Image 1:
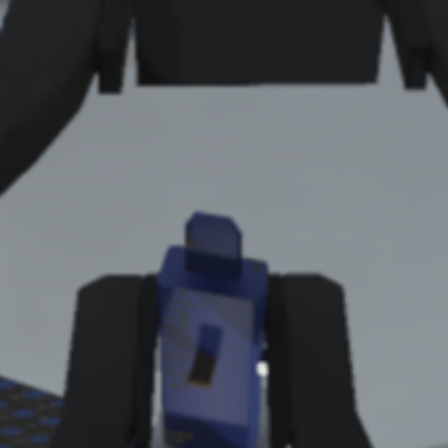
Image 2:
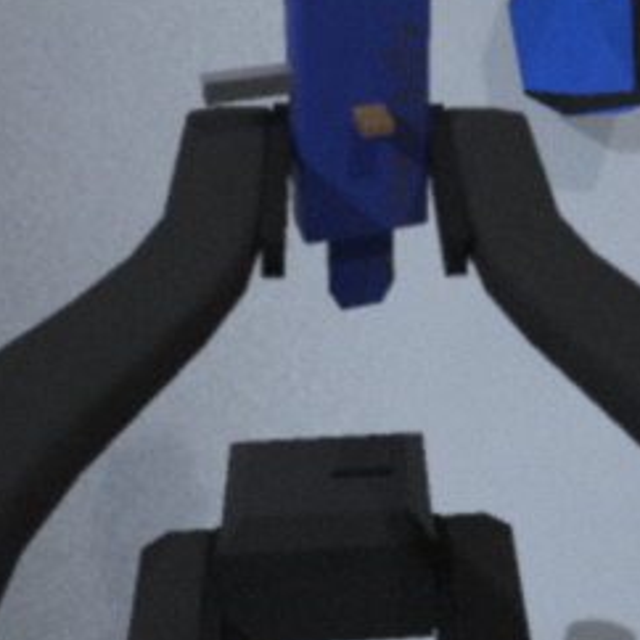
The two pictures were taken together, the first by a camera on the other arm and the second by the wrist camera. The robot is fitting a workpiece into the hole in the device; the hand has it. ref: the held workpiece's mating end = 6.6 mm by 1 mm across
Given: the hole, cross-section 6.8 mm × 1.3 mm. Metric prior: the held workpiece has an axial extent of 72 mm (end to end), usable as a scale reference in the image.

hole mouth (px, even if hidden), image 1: (215, 48)
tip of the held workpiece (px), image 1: (213, 216)
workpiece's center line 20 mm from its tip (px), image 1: (212, 327)
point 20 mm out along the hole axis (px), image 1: (214, 186)
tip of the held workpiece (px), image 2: (361, 304)
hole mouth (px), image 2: (363, 472)
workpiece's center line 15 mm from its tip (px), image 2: (359, 168)
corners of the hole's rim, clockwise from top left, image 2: (331, 470), (394, 466), (395, 475), (331, 479)
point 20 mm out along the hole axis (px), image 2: (360, 317)
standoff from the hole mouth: 22.8 mm
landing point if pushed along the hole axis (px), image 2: (364, 484)
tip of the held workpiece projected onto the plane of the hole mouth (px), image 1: (214, 61)

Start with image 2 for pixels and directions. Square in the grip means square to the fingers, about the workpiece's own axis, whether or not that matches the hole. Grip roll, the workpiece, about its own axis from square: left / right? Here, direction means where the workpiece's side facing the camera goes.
right

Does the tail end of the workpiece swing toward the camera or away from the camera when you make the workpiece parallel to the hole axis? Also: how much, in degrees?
0°

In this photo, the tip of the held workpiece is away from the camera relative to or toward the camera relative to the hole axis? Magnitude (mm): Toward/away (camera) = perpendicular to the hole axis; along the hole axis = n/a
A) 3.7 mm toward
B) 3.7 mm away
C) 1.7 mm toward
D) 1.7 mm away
C

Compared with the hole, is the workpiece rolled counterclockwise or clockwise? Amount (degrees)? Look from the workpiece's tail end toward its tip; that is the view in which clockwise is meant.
counterclockwise, 14°

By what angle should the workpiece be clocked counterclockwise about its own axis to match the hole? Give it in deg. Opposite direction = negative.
-14
